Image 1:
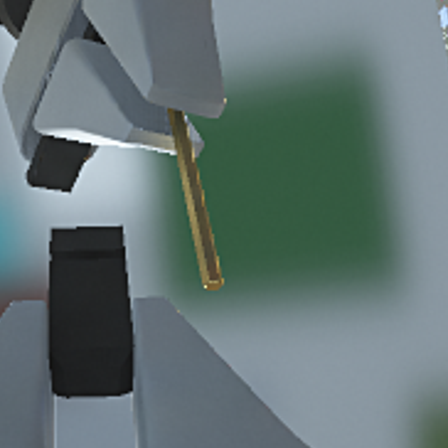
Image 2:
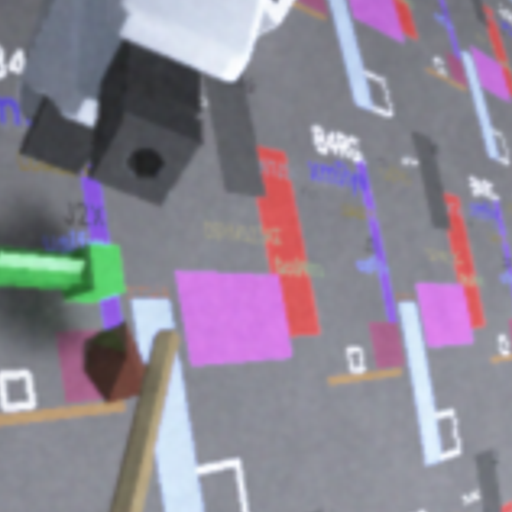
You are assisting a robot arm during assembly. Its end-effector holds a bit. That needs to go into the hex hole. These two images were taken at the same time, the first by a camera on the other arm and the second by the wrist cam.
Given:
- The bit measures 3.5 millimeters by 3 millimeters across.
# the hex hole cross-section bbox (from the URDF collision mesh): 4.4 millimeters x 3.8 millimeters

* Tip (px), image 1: [213, 286]
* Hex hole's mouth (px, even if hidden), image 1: [87, 249]
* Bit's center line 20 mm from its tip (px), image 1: [194, 197]
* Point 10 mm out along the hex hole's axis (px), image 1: [85, 206]
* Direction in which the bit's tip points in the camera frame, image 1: [0.10, 0.71, -0.70]
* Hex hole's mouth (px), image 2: [143, 163]
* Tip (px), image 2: [166, 336]
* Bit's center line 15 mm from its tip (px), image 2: [146, 421]
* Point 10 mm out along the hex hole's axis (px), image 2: [140, 220]
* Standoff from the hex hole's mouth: 4.0 mm
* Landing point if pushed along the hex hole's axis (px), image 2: [167, 314]
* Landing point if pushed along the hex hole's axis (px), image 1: [217, 303]
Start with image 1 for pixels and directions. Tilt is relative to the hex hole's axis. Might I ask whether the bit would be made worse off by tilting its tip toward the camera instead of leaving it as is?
No
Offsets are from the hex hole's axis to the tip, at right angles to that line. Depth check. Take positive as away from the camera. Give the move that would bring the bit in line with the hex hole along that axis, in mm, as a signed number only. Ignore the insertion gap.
-16.0
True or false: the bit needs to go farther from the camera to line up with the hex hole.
False
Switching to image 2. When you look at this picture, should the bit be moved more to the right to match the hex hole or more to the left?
left
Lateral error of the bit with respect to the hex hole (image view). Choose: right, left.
Right
